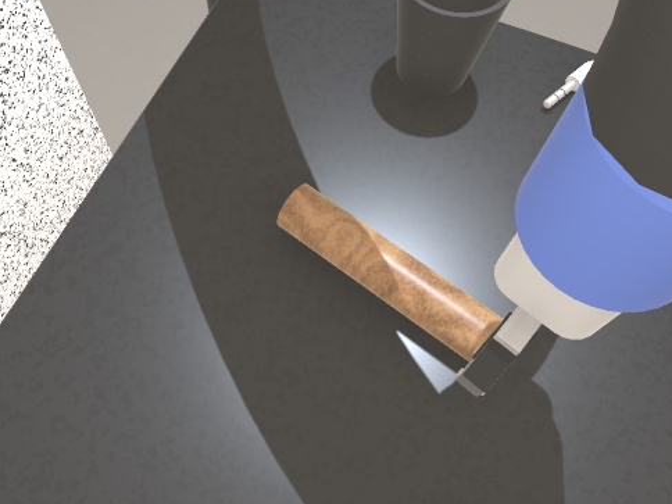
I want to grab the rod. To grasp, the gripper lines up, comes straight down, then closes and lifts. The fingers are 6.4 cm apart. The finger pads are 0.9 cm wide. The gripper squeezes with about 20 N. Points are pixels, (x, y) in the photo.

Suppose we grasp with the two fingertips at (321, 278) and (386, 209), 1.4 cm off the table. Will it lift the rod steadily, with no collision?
Yes
